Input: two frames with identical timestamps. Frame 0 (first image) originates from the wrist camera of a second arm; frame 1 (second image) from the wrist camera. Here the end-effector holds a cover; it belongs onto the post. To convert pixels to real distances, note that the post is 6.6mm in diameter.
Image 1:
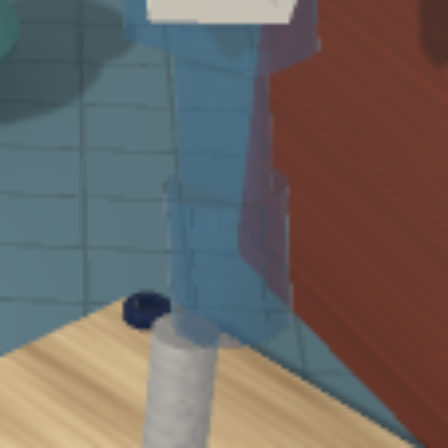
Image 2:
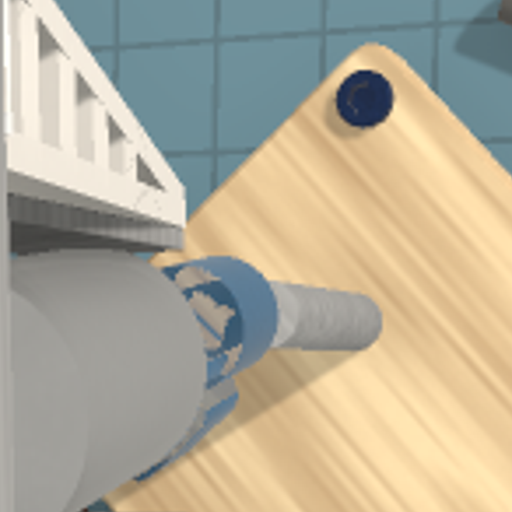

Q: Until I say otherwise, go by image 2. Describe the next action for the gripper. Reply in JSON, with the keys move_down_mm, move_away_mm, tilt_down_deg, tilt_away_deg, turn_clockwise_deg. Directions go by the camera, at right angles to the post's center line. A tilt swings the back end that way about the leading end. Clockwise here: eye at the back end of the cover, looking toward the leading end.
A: {"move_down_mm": -0.5, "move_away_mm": -4.3, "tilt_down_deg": -6, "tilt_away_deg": 8, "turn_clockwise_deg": 0}
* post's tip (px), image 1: x=186, y=331
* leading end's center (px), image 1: x=231, y=322
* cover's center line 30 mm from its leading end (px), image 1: x=219, y=33
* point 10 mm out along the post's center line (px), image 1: x=194, y=244
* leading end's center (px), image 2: x=220, y=315
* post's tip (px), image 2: x=266, y=314
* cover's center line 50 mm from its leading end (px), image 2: x=45, y=382
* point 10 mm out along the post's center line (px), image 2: x=229, y=310
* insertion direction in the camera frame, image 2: [0.42, -0.06, 0.90]
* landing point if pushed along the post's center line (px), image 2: x=224, y=315
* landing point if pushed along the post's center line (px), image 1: x=230, y=332

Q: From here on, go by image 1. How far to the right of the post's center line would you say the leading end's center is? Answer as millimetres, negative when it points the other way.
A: 4.3
